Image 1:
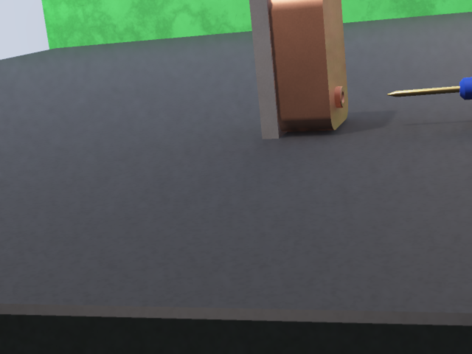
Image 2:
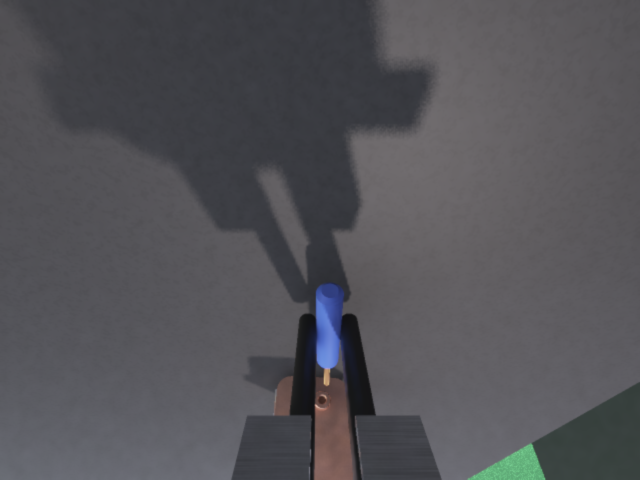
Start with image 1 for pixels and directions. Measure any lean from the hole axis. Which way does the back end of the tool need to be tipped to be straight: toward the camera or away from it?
The back end needs to be tipped toward the camera.
